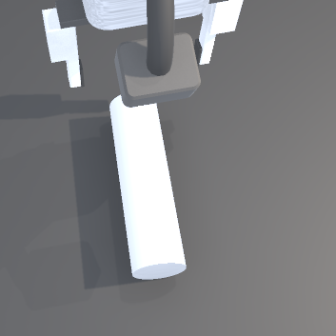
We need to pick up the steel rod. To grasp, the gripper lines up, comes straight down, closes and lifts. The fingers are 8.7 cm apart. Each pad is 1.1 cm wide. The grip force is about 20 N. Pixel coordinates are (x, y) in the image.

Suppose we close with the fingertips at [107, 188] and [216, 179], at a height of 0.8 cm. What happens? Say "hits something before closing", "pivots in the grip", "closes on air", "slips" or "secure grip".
secure grip
